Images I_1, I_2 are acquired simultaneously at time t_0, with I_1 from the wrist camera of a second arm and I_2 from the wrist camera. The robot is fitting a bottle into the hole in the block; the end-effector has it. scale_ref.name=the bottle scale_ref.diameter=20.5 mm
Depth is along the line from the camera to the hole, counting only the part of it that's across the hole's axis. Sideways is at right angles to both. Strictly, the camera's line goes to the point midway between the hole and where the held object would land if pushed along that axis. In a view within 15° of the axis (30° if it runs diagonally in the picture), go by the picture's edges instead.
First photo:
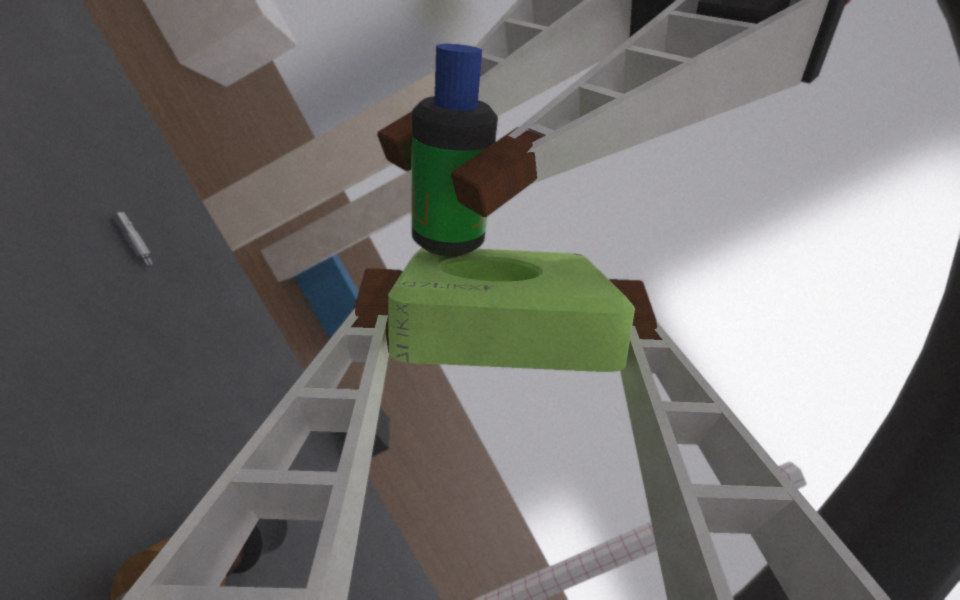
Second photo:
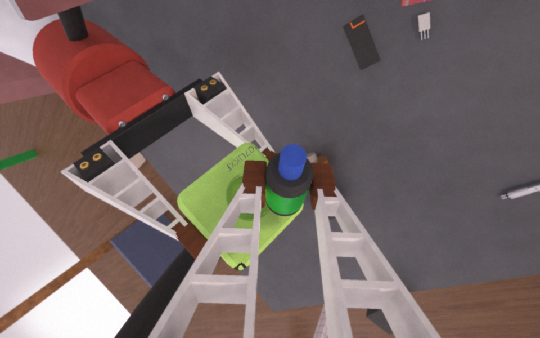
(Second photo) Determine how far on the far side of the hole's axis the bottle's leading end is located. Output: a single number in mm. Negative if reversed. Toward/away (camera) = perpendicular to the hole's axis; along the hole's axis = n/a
15.1

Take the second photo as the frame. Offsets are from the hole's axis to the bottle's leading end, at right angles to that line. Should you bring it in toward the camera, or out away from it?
In toward the camera

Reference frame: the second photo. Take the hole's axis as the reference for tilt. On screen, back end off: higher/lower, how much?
Higher, 18°

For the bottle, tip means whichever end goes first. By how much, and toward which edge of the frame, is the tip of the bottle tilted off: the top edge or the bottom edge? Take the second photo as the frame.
18° toward the bottom edge

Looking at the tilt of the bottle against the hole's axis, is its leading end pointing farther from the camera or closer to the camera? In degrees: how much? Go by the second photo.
Farther, 7 deg

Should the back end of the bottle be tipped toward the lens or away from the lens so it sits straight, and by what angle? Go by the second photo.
Away from the lens, 7°

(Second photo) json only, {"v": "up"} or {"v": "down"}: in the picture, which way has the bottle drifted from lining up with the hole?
{"v": "down"}

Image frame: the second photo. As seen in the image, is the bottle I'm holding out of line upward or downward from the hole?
downward
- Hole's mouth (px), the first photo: [490, 267]
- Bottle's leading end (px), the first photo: [448, 241]
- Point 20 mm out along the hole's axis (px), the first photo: [495, 188]
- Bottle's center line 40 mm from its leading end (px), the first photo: [456, 90]
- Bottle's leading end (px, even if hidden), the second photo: [284, 199]
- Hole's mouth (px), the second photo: [250, 195]
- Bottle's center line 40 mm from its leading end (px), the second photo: [291, 166]
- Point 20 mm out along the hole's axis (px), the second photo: [259, 189]
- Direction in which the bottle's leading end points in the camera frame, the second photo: [-0.03, 0.44, 0.90]
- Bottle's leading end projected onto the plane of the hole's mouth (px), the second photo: [281, 200]
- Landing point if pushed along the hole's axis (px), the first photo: [447, 254]
